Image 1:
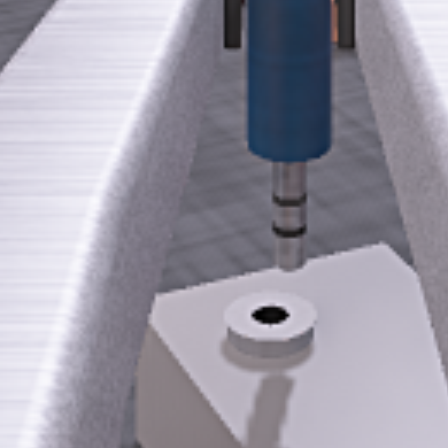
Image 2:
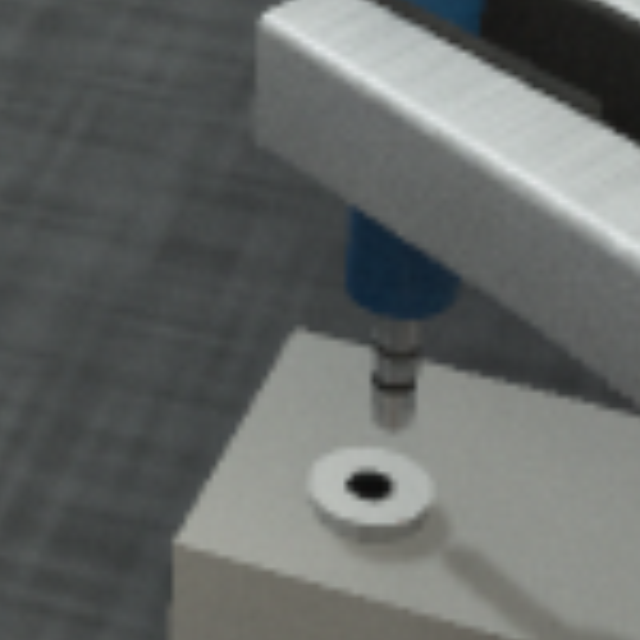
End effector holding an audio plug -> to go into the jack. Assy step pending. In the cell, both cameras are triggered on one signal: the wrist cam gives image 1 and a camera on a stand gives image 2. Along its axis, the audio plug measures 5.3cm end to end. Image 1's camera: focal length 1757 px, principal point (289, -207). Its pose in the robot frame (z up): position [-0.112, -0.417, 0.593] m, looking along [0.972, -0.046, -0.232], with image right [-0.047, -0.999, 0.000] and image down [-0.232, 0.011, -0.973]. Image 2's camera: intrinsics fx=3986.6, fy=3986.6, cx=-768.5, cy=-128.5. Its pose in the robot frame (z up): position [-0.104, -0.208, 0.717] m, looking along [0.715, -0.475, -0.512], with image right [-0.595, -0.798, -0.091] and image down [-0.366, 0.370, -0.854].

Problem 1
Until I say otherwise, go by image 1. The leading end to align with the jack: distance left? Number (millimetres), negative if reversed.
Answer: 2.1
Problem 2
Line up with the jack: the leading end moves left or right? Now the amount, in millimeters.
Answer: Left, 2.1 mm
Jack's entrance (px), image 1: (270, 315)
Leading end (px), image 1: (289, 266)
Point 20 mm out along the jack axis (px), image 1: (270, 142)
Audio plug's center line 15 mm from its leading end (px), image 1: (289, 135)
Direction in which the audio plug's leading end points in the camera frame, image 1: [0.00, 0.97, 0.23]
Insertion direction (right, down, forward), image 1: [0.00, 0.97, 0.23]
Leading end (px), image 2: (391, 421)
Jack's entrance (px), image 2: (370, 486)
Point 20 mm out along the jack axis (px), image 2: (384, 294)
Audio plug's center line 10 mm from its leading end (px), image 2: (398, 325)
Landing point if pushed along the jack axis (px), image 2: (387, 475)
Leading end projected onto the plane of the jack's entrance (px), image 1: (289, 315)
